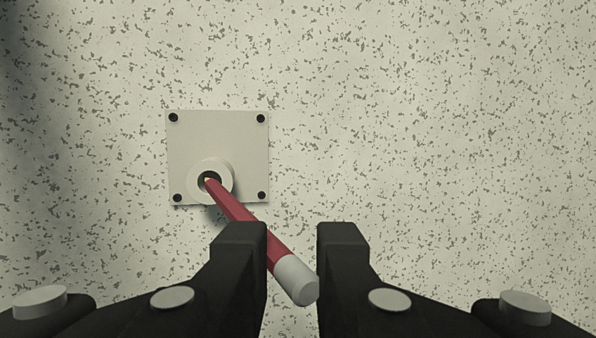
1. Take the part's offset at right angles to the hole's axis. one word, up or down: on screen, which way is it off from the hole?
up
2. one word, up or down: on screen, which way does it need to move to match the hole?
down
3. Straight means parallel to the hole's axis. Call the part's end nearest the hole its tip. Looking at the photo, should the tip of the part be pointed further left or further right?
It should be pointed further right.
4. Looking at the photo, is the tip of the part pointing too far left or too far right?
It's pointing too far left.
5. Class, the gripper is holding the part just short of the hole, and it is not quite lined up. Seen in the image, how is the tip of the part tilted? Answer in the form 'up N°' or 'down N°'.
up 4°
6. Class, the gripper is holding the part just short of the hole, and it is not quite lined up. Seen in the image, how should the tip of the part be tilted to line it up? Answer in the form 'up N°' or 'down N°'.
down 4°
